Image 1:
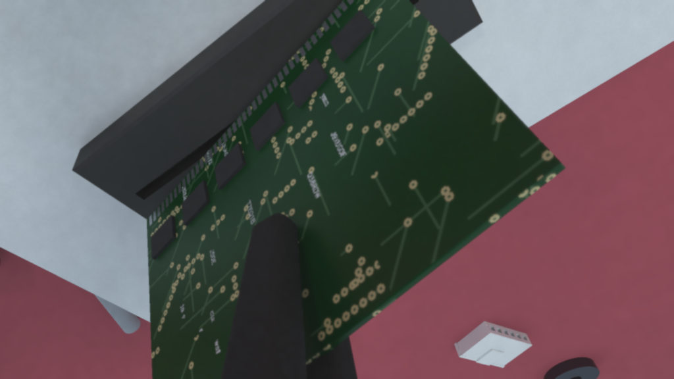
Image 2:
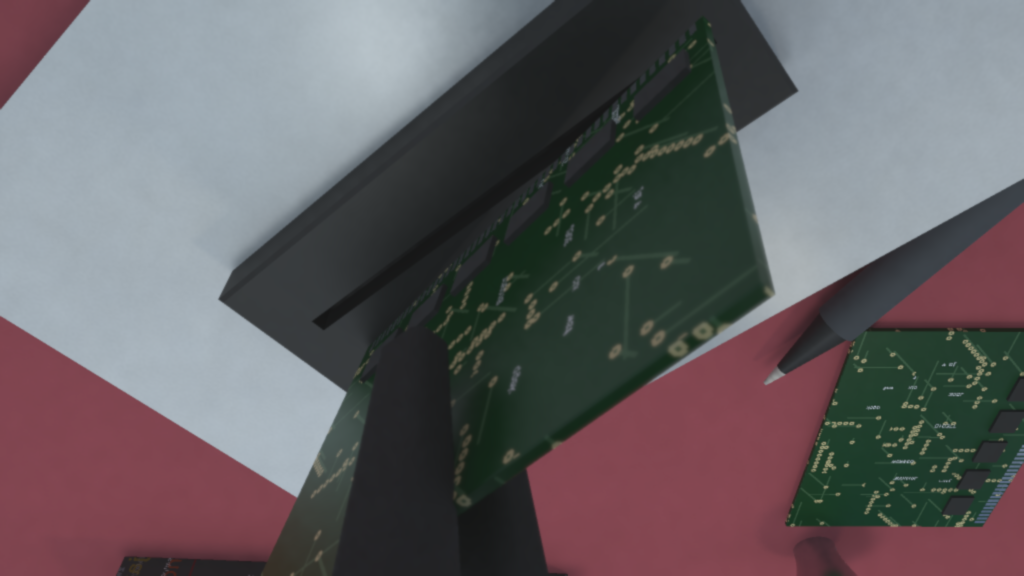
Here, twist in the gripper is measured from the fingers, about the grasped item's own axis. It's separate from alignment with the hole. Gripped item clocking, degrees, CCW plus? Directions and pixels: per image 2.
+11°

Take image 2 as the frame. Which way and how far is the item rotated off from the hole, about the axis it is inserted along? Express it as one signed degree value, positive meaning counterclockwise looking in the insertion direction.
+10°

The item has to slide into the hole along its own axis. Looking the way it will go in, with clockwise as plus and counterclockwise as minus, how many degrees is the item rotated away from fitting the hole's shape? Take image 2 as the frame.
-10°

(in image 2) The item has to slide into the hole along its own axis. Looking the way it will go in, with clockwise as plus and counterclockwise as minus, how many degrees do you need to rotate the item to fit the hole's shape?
+10°

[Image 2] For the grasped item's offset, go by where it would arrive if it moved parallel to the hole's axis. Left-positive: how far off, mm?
-3.9 mm

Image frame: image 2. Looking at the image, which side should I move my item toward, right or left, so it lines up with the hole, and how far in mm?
Left, 3.9 mm

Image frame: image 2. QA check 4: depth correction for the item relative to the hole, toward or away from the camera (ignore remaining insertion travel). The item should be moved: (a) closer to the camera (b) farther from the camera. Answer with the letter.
a

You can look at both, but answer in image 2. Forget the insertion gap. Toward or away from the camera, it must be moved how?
Toward the camera

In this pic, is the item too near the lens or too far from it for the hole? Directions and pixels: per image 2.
Too far

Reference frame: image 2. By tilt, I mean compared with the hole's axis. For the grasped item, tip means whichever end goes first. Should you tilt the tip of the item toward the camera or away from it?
toward

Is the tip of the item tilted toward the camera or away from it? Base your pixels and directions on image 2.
away

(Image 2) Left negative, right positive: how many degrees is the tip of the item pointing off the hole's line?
8°

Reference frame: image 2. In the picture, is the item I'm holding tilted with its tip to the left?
No
